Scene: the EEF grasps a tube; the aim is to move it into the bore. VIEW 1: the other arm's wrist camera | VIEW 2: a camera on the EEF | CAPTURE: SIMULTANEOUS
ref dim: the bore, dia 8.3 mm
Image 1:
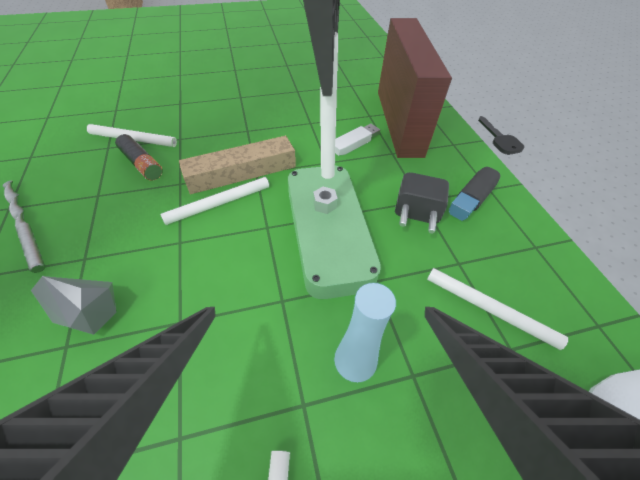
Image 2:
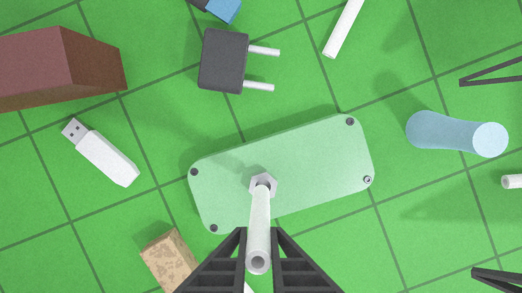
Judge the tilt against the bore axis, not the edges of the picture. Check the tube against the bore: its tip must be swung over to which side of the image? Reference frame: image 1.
Left
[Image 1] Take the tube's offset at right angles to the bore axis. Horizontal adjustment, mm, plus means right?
-0.8 mm
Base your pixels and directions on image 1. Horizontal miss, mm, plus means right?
0.8 mm
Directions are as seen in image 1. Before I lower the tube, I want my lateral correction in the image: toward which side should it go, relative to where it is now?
The left.
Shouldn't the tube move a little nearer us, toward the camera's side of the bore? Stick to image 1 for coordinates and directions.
Yes
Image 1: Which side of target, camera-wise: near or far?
Far.
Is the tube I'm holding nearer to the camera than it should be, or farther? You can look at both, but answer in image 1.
It's farther than it should be.
